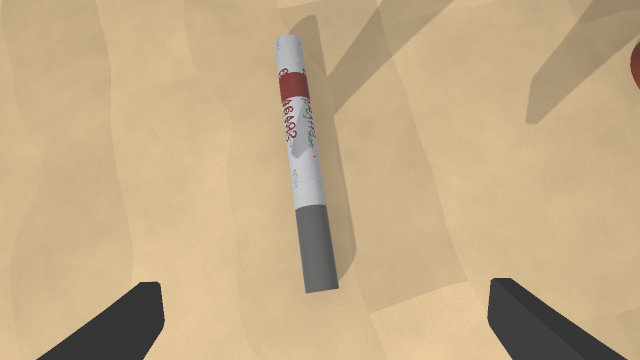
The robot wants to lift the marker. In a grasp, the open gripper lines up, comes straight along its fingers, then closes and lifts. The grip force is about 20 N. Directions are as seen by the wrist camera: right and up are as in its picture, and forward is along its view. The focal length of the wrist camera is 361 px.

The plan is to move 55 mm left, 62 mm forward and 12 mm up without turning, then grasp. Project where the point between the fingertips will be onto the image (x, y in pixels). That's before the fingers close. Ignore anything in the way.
(210, 233)

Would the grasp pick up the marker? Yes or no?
No

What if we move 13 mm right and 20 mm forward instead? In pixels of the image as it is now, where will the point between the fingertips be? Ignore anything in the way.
(358, 283)

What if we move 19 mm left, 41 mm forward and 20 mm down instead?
(279, 316)
